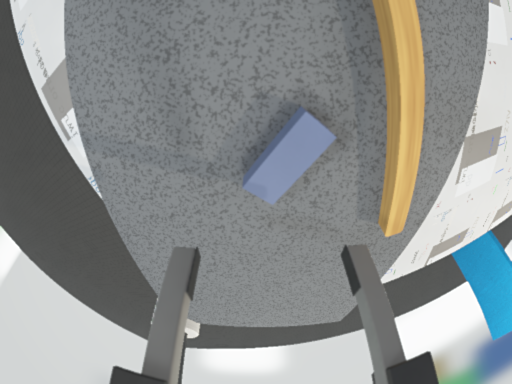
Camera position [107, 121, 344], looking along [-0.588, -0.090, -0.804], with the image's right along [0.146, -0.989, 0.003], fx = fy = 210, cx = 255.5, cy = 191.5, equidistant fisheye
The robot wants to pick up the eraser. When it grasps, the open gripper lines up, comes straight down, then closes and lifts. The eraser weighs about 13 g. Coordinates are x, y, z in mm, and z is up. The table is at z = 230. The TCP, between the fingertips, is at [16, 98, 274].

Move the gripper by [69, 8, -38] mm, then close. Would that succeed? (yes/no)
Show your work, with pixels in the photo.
Open fingertips: [200, 105] and [352, 109]
Their height above the table: 6 mm
Way in: clear.
The fingers overlap it by 7 mm from their tips.
They only catch its edge, so the first finger pushes it aside.
Answer: no
